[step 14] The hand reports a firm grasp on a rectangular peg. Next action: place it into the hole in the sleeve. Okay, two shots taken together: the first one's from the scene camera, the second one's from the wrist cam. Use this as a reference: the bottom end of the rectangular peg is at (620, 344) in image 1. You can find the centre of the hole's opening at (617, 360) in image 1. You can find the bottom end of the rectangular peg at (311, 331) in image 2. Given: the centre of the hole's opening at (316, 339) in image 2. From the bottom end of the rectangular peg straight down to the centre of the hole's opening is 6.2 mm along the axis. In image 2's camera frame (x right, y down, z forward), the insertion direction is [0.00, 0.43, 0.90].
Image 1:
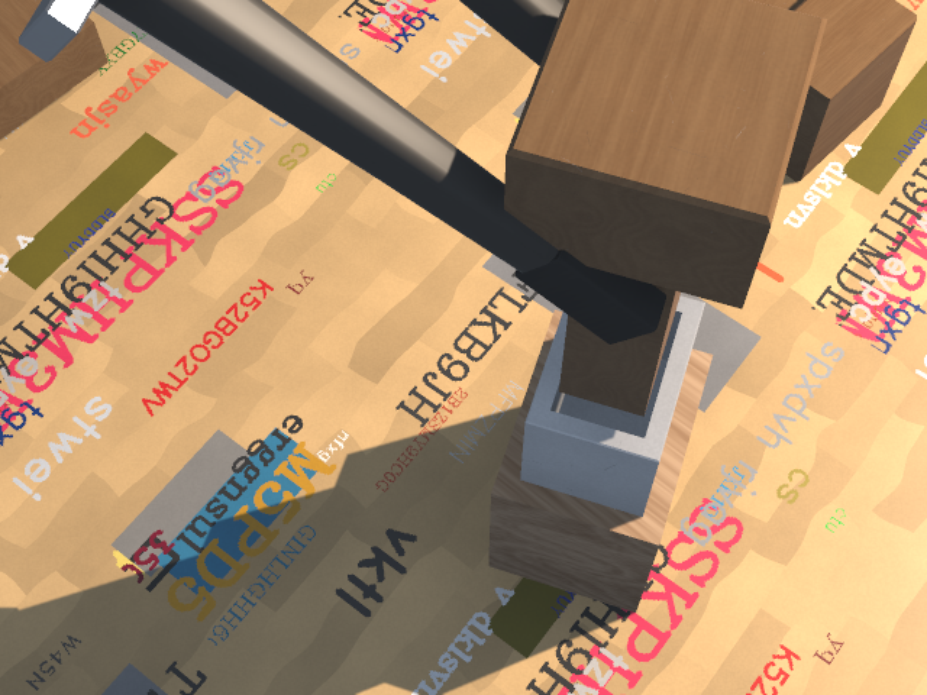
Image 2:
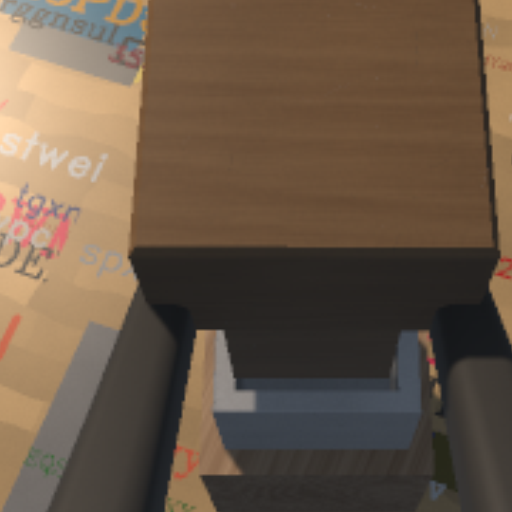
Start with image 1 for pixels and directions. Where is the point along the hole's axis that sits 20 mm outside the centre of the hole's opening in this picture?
(625, 321)
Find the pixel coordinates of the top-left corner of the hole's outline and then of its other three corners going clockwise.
(591, 287), (682, 312), (644, 438), (550, 410)
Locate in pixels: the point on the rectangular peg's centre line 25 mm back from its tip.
(629, 294)
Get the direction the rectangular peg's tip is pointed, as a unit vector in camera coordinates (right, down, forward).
[0.01, 0.46, 0.89]
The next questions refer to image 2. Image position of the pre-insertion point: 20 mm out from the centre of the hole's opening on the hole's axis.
(317, 309)
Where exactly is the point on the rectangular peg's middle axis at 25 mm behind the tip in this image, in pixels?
(312, 292)
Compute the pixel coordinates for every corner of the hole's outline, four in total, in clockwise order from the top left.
(238, 290), (395, 290), (399, 390), (235, 390)
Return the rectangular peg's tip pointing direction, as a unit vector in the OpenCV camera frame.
[0.00, 0.43, 0.90]
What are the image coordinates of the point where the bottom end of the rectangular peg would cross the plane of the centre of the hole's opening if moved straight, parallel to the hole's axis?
(311, 340)
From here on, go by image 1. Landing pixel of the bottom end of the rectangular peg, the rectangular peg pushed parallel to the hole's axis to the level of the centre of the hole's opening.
(617, 356)
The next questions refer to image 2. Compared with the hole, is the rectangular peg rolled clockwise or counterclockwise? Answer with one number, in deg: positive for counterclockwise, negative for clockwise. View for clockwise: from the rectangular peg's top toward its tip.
0
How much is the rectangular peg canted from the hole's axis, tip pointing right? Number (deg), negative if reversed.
0
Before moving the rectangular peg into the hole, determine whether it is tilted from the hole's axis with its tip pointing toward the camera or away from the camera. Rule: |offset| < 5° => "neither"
neither
